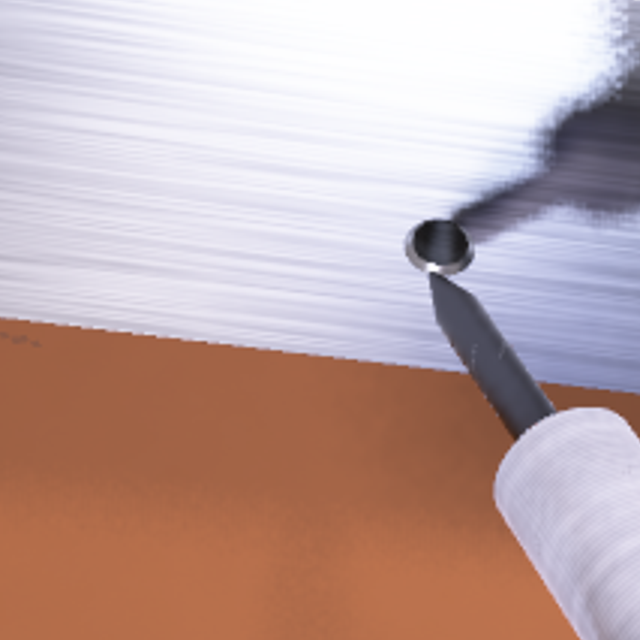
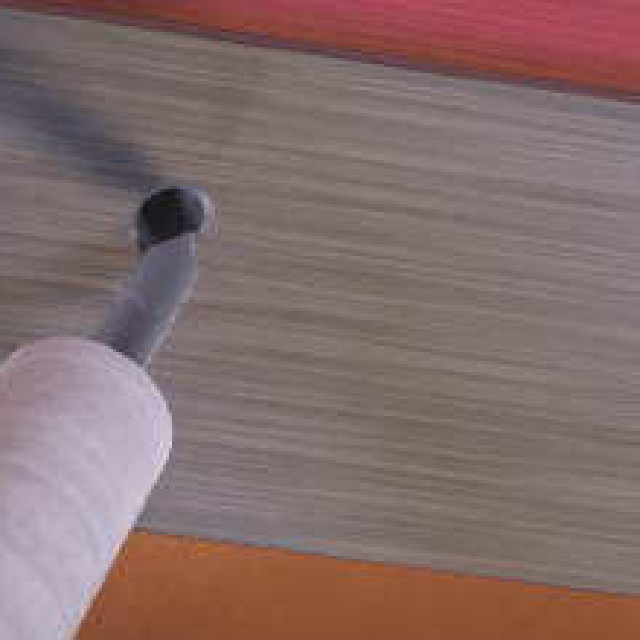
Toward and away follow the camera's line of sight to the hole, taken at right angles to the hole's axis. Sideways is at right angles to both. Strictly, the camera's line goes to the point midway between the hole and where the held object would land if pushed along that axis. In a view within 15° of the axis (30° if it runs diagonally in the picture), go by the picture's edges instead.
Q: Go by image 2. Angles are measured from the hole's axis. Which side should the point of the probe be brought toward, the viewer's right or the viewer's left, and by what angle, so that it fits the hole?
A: The viewer's left, 23°

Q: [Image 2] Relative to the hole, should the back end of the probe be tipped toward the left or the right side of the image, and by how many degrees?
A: Toward the right side, 23 degrees

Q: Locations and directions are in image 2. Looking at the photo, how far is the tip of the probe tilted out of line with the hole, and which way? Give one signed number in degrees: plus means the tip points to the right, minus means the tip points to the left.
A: 23°

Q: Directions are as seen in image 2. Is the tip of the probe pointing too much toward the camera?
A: No

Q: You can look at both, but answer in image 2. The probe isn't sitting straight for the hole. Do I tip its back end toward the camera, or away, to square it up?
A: Away

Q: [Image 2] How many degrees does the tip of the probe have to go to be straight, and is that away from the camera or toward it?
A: 14°, toward the camera
